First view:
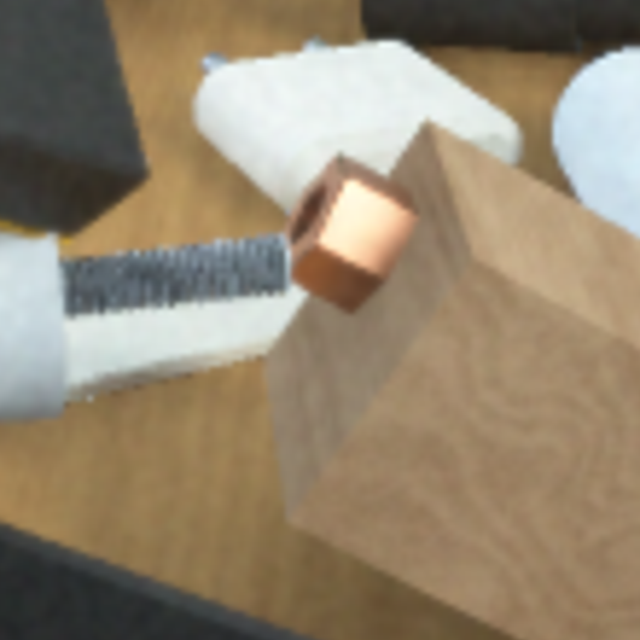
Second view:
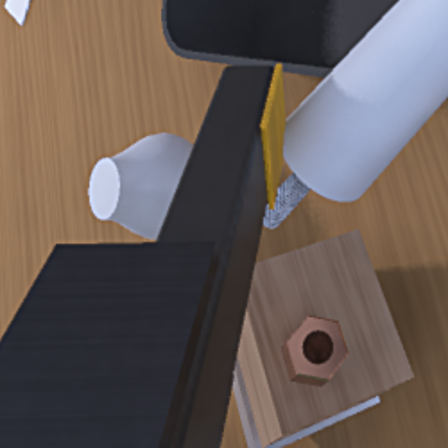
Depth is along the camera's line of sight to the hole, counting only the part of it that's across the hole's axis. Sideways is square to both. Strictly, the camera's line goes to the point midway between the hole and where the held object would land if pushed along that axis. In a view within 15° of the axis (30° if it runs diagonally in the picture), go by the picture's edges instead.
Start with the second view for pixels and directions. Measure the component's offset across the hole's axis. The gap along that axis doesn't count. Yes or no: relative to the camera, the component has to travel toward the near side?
Yes

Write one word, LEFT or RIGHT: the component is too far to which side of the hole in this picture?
LEFT

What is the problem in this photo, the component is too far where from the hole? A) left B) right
A

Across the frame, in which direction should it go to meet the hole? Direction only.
right

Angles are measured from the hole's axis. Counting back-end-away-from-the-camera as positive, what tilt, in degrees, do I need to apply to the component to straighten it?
-31 degrees

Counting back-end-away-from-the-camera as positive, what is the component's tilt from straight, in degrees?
31 degrees

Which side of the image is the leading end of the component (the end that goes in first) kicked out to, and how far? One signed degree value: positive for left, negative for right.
12°

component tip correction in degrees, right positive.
12

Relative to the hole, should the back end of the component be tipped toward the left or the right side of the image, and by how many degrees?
Toward the left side, 12 degrees
